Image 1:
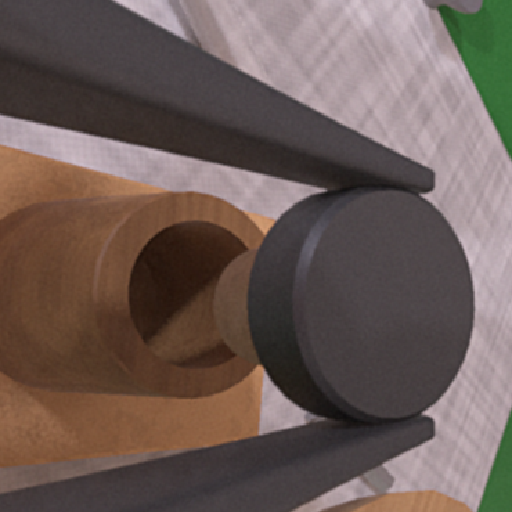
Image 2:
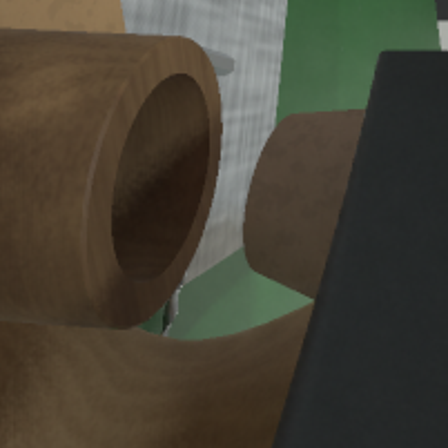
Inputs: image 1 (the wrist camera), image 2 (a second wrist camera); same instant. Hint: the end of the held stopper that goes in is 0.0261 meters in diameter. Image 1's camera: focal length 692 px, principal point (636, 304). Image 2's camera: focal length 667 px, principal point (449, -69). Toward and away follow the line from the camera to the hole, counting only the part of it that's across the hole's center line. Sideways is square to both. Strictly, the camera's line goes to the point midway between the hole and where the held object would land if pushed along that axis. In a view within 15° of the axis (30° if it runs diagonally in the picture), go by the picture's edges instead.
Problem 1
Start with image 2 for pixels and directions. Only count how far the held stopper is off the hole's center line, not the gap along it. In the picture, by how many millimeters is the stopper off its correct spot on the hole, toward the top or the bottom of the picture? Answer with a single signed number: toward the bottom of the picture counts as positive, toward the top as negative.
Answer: +1.3 mm

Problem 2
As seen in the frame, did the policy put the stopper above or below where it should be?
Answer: Below

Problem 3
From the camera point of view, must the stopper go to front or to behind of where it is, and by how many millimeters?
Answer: To front, 1.6 mm

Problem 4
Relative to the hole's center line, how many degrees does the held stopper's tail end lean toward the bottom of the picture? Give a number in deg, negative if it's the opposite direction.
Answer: 6

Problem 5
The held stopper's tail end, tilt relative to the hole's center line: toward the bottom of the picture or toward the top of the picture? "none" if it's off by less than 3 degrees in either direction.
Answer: down

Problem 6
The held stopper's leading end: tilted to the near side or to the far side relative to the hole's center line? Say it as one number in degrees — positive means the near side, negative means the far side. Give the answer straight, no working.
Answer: -6
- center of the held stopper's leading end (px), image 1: (271, 306)
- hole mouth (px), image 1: (202, 295)
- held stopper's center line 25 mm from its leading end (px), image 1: (379, 304)
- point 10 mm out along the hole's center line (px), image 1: (246, 294)
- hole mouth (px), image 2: (167, 173)
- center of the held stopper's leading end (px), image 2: (281, 190)
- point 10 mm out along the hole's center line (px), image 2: (239, 177)
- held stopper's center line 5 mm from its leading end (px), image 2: (315, 196)
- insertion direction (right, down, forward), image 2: [-1.00, -0.03, 0.07]
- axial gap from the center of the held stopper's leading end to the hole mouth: 15.5 mm
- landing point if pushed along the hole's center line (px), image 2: (171, 183)
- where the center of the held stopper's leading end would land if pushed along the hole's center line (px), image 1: (203, 306)
